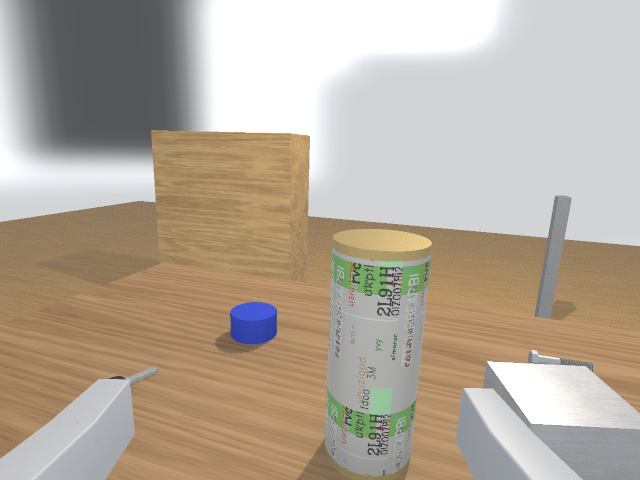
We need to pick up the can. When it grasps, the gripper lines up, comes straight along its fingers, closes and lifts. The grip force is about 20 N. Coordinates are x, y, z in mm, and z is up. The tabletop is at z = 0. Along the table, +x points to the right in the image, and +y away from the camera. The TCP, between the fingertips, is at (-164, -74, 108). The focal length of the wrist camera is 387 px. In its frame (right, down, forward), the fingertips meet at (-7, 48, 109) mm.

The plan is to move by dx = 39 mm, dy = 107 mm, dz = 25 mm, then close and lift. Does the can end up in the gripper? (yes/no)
yes

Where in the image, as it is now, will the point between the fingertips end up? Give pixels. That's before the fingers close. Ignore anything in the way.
(382, 240)
